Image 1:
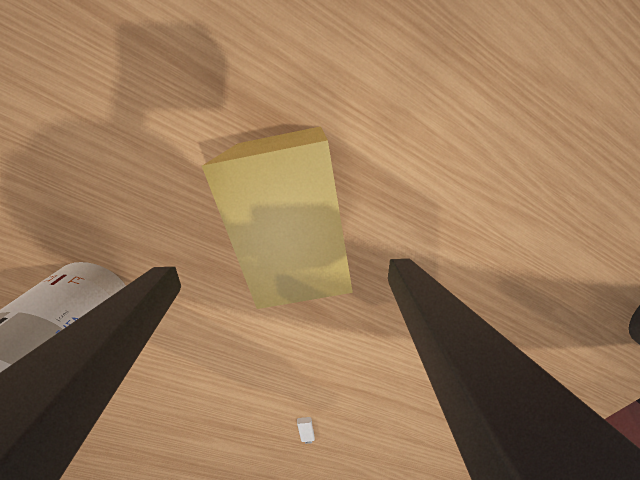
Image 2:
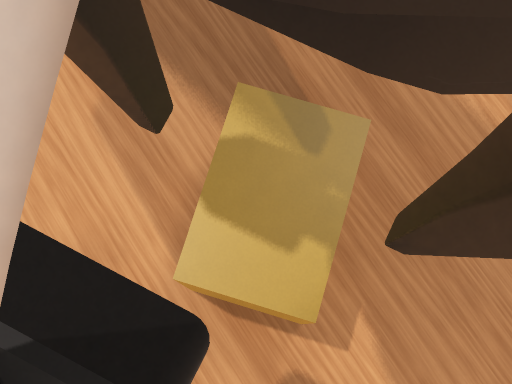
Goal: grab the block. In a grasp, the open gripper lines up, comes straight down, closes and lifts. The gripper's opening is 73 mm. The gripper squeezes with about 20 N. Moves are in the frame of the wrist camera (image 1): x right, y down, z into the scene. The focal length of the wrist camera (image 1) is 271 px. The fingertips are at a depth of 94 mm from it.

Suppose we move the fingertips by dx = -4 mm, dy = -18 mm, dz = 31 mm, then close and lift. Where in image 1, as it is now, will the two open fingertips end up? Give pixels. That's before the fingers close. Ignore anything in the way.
(205, 228) and (363, 224)

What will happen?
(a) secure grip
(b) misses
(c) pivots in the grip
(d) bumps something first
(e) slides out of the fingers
a

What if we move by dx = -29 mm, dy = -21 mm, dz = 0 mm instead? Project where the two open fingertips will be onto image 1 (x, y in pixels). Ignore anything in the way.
(93, 214) and (305, 208)

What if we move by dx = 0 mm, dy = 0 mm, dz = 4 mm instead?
(184, 274) and (385, 267)

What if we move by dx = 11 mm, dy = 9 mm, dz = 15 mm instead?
(226, 293) and (406, 287)

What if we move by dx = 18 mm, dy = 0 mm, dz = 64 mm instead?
(266, 261) and (391, 257)

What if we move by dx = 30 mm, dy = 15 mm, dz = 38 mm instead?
(280, 296) and (429, 290)

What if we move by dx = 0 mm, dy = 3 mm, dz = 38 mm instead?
(219, 272) and (369, 267)

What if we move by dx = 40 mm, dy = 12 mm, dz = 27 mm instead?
(299, 295) and (461, 289)

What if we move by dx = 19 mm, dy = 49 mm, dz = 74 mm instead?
(271, 339) and (388, 334)
